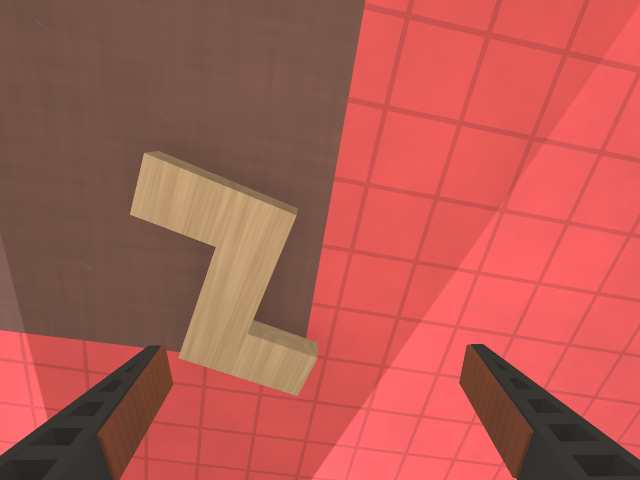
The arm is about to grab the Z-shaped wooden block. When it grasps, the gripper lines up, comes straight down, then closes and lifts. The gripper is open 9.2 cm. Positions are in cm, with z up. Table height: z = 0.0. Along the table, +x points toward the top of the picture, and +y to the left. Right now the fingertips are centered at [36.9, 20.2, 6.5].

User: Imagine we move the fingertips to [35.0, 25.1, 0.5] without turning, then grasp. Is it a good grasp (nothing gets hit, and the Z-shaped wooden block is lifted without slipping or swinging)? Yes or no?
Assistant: Yes
